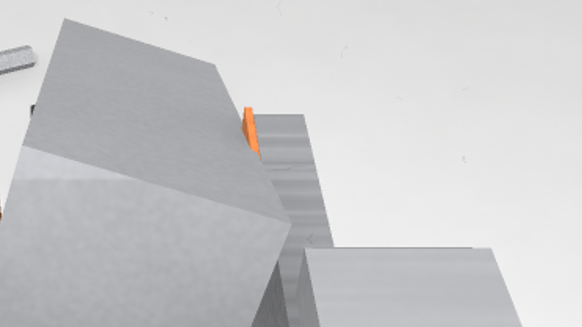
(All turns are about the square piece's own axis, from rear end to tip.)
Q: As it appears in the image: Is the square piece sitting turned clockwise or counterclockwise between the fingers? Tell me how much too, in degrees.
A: clockwise, 17°
